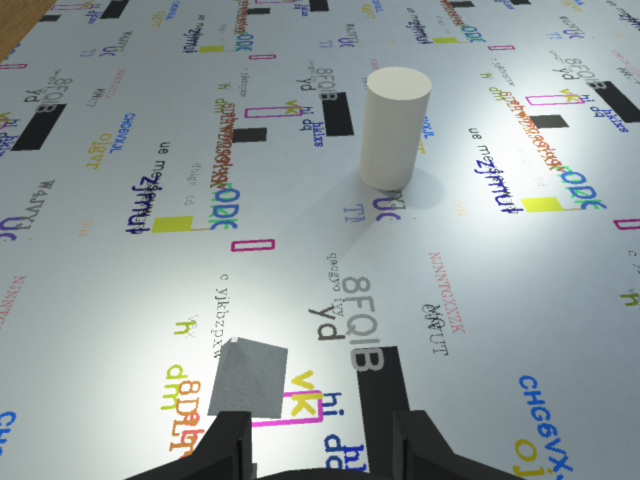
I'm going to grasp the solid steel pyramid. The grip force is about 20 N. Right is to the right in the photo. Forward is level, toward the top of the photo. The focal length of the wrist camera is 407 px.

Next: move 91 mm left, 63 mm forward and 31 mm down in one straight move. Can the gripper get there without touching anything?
No.

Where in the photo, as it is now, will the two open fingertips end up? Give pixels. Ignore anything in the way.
(77, 309) and (169, 308)

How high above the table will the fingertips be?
23 mm
